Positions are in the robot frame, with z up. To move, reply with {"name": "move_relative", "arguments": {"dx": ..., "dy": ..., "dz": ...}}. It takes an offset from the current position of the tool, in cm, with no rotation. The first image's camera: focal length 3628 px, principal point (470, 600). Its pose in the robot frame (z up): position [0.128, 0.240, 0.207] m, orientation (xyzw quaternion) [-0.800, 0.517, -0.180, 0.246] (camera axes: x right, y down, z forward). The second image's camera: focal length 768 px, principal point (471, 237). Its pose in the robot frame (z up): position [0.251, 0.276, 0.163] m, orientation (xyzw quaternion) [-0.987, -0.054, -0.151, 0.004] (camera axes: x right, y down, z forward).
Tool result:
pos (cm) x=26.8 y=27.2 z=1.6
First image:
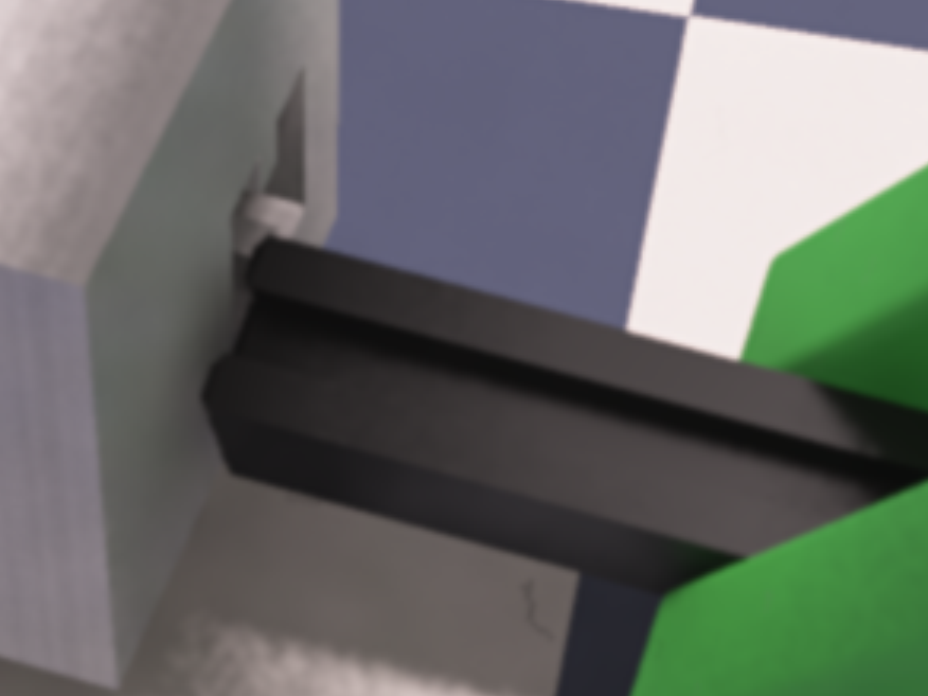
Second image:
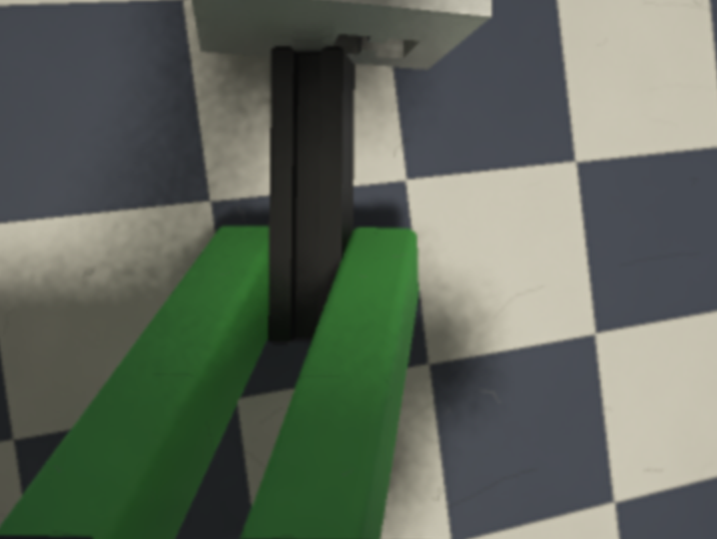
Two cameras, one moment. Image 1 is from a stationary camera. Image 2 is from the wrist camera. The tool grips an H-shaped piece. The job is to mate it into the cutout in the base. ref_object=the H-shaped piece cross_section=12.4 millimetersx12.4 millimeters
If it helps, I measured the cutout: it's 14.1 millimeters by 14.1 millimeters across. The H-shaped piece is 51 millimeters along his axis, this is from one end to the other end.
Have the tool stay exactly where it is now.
{"name": "move_relative", "arguments": {"dx": 0.0, "dy": 0.0, "dz": 0.0}}

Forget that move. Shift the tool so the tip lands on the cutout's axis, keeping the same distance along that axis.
{"name": "move_relative", "arguments": {"dx": 1.0, "dy": 0.1, "dz": 0.3}}
